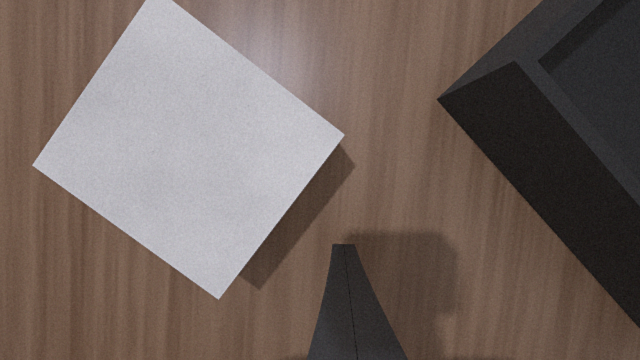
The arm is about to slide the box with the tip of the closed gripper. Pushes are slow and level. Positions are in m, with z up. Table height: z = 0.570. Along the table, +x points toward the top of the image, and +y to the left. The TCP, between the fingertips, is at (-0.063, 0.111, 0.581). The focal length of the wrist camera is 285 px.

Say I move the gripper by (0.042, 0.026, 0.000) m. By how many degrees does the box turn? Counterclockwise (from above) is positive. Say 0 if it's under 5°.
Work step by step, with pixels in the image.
The push goes from (342, 250) to (275, 144).
In the image, it goes mostly up.
The center of mass is at (208, 151). Projected to the push's height, it's at (213, 151).
The push's line passes right of the center of mass.
Pushing up, right of the center of mass, turns it counterclockwise.
Answer: 19
